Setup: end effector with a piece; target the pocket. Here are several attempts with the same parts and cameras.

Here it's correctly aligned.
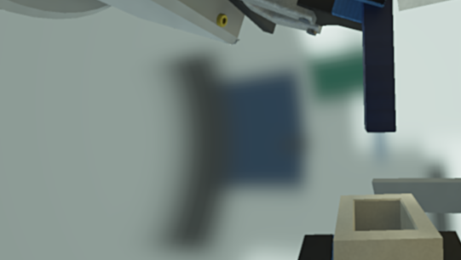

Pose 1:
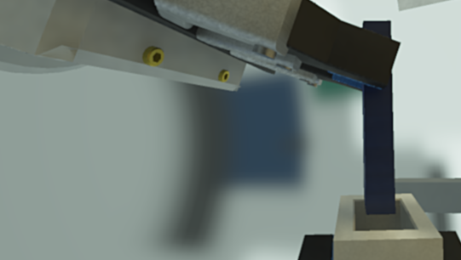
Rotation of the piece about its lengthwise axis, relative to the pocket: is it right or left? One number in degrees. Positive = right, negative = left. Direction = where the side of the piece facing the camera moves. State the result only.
0.0
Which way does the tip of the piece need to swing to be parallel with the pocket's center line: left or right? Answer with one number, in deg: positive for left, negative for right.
-0.2

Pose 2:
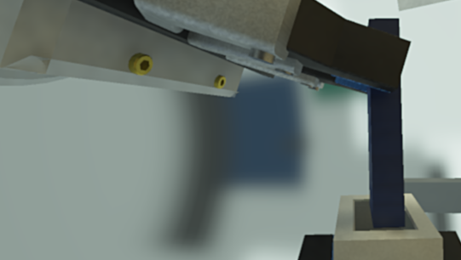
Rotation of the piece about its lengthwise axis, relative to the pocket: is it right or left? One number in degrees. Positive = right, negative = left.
0.0
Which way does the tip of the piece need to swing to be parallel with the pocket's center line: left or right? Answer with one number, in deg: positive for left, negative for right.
0.0

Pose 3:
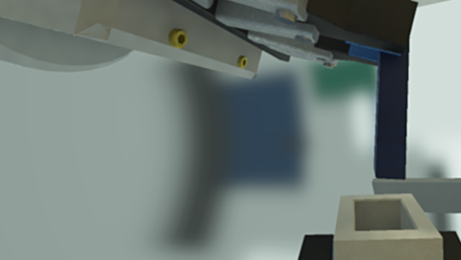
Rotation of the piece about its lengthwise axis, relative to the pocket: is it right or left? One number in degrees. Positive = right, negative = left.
-2.6
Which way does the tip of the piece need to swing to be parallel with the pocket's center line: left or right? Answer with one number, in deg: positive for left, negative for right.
-3.5

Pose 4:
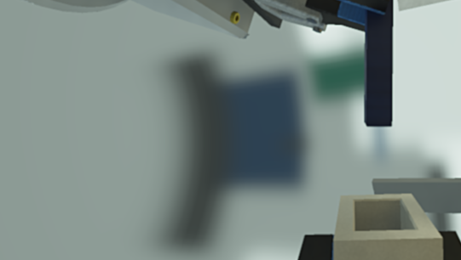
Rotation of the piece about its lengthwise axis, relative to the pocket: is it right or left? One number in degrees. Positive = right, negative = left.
0.2
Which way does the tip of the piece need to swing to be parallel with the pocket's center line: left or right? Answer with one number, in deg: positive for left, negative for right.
-1.9

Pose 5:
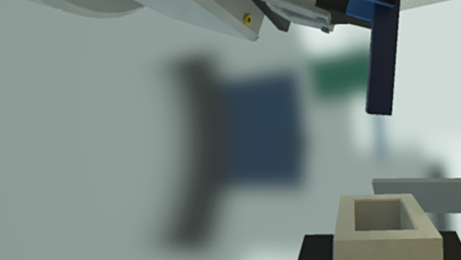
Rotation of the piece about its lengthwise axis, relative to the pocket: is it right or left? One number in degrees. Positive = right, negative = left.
0.0
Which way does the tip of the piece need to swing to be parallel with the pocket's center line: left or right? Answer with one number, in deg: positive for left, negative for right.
-5.5

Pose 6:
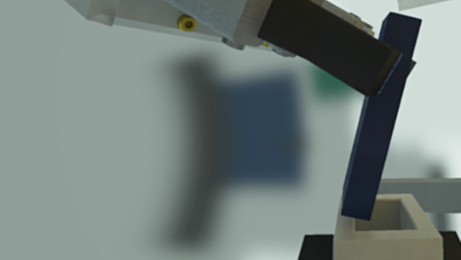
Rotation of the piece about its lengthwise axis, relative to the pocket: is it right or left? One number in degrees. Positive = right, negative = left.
1.4
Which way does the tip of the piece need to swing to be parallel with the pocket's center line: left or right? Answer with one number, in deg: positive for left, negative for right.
-14.4

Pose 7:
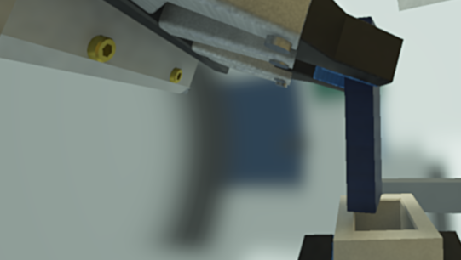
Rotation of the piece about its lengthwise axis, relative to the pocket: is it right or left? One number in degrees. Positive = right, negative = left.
-13.1
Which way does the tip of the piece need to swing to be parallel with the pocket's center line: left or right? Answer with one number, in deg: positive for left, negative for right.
-0.2
